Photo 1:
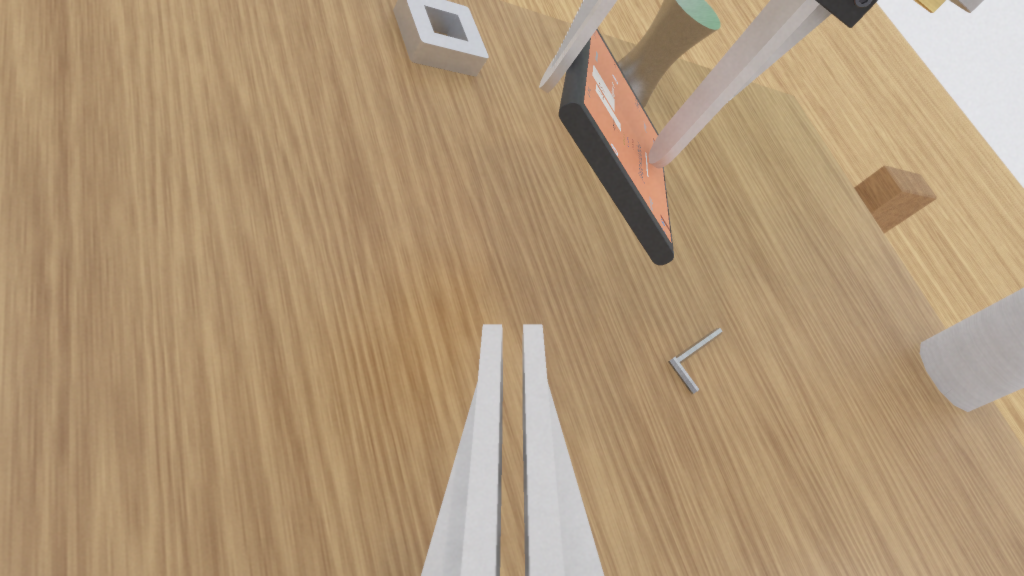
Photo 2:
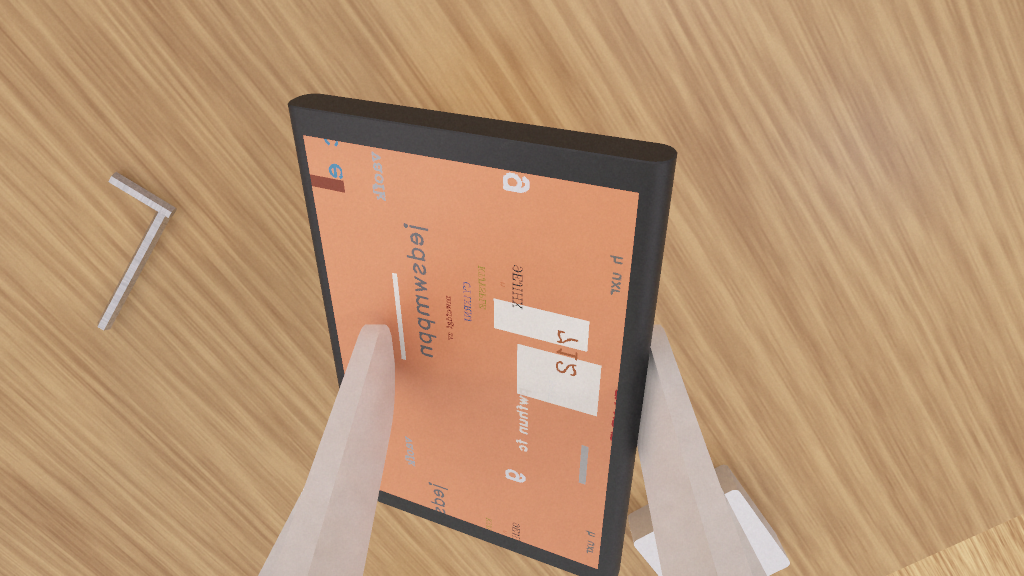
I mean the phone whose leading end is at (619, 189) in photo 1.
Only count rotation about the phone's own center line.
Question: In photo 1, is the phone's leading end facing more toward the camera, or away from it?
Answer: Toward

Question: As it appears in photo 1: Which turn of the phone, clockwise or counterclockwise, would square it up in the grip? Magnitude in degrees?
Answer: Counterclockwise, 23.1°

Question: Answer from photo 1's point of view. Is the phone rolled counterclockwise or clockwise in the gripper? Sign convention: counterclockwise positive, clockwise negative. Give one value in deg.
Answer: -23.1

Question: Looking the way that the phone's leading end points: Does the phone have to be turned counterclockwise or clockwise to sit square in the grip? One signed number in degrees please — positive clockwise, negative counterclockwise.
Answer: 23.1
